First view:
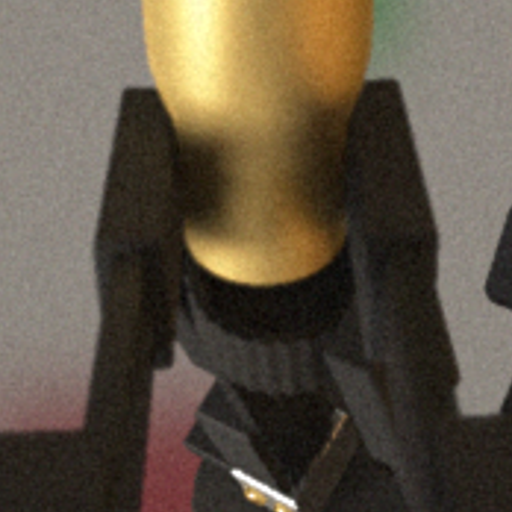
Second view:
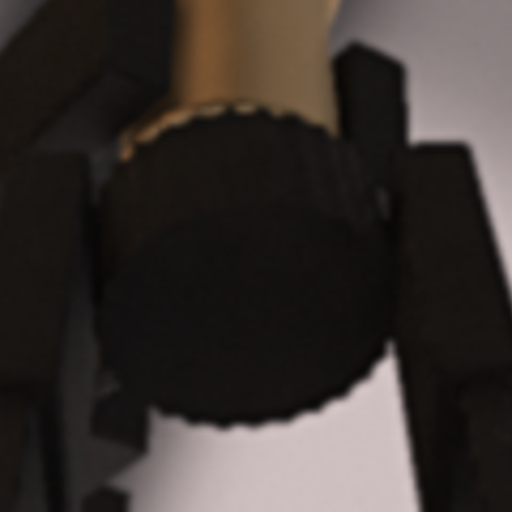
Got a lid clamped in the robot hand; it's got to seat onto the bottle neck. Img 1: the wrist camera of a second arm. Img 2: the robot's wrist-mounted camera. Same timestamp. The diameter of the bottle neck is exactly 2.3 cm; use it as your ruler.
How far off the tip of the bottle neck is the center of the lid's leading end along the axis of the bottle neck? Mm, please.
9.0 mm

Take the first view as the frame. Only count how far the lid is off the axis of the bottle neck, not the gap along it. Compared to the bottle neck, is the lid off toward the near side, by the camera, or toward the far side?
Toward the far side, 2.7 mm.

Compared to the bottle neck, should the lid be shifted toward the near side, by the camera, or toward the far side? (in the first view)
Toward the near side, 2.7 mm.

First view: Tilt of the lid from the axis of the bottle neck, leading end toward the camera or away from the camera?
toward

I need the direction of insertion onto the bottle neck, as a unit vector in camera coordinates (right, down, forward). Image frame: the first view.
[-0.02, -0.83, -0.56]

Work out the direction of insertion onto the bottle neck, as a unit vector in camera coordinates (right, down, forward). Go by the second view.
[-0.03, -0.76, 0.65]

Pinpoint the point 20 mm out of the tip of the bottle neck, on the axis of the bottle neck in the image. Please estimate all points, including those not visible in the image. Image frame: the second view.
[241, 336]

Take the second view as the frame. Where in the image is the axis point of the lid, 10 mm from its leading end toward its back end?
[245, 293]

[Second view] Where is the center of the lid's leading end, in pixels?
[234, 225]

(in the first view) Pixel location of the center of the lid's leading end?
[279, 261]

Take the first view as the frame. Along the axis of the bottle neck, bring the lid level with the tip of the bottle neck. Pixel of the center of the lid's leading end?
[278, 216]

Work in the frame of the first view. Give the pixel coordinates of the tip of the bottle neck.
[265, 229]

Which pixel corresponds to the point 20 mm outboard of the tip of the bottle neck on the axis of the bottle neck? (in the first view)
[268, 326]

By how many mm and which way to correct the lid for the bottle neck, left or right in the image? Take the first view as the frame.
2.0 mm left

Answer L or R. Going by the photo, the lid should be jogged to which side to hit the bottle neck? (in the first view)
L

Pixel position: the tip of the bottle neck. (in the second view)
[232, 178]

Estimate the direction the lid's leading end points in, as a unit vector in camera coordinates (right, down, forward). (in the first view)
[-0.08, -0.70, -0.71]

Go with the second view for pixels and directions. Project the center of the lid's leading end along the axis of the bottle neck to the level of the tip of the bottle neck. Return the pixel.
[230, 157]

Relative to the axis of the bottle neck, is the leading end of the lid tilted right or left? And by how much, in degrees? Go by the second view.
4 degrees left

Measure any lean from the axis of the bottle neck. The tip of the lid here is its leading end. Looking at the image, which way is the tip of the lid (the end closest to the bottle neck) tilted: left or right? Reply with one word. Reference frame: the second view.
left
